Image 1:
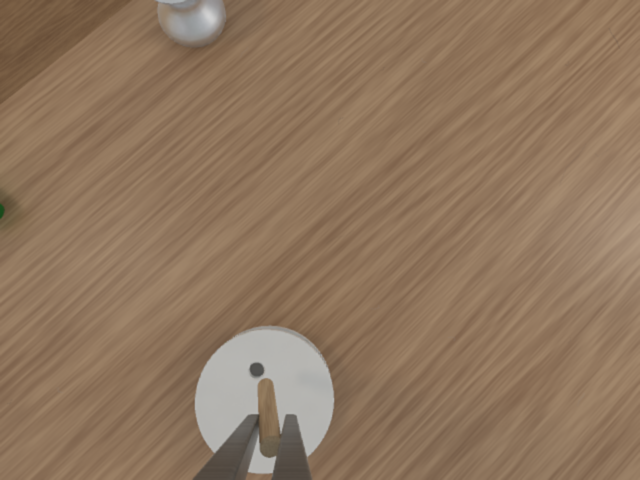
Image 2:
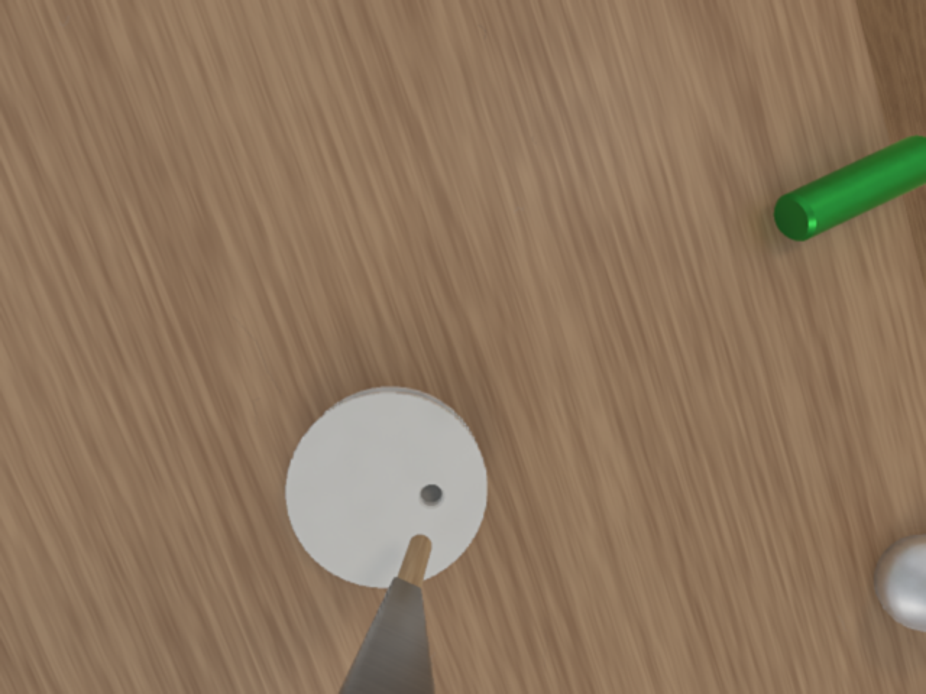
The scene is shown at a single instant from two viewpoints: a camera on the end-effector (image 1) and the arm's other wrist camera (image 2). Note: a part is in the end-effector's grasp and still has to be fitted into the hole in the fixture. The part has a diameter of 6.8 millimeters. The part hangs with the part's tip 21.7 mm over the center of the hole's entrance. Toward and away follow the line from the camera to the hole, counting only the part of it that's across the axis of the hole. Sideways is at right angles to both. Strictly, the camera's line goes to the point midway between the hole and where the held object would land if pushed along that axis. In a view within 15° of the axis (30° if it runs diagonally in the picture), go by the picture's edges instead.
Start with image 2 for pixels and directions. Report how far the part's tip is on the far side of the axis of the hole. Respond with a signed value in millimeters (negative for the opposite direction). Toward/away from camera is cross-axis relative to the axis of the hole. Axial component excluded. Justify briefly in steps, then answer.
Image 2: leading end at [420, 544], hole at [431, 495]
Image 1: leading end at [265, 386], hole at [256, 370]
Let g be the gap along the axis, d the offset away from image 2's camera, and s the offset to the right in image 2
s ≈ -3.6 mm
In image 2 it looks 13.5 mm out along the axis: 0.36 g + 0.93 d + 0.03 s = 13.5
In image 1 it looks 3.4 mm out along the axis: 0.29 g - 0.78 d - 0.56 s = 3.4
Solving: g = 21.6 mm, d = 6.3 mm
Answer: 6.3
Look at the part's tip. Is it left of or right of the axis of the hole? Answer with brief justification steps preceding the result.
Leading end at [420, 544], hole at [431, 495]
Gap along the axis ≈ 21.7 mm
Pushed straight in, it lands at [420, 514]
Its miss has a component of 10.8 px left
Scale that way ≈ 2.99 px/mm
Offset = 10.8 / 2.99 = 3.6 mm
Answer: Left
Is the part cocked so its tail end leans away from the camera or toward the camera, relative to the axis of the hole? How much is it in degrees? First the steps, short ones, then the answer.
Leading end at [420, 544]
10 mm back along its center line: [414, 565]
If it were straight, that would be at [420, 562]
The difference has a component of 3.4 px away from the camera
At about 3.54 px/mm, that's 3.4 / 3.54 = 1.0 mm
Its tail end leans asin(1.0 / 10) = 6° that way, so its leading end points toward the camera
Answer: Away, 6 degrees
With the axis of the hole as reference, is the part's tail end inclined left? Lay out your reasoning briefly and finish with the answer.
Leading end at [420, 544]
10 mm back along its center line: [414, 565]
If it were straight, that would be at [420, 562]
The difference has a component of 6.4 px left
At about 3.69 px/mm, that's 6.4 / 3.69 = 1.7 mm
Its tail end leans asin(1.7 / 10) = 10° that way, so its leading end points right
Answer: Yes
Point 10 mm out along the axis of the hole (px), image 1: [252, 376]
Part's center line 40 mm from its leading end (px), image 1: [270, 441]
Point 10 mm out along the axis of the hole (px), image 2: [431, 507]
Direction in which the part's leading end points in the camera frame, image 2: [0.09, -0.17, 0.98]
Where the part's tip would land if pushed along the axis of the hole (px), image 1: [271, 371]
